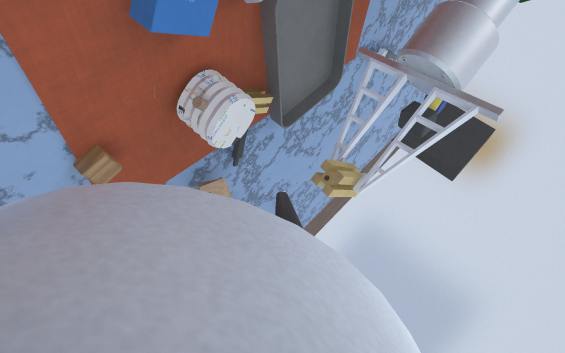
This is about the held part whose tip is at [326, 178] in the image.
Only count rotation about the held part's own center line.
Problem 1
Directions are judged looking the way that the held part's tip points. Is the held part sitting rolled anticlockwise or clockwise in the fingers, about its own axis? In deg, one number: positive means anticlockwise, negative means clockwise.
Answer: 8.2
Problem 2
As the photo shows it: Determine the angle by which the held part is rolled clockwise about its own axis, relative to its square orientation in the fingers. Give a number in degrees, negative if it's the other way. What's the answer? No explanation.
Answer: 8.2
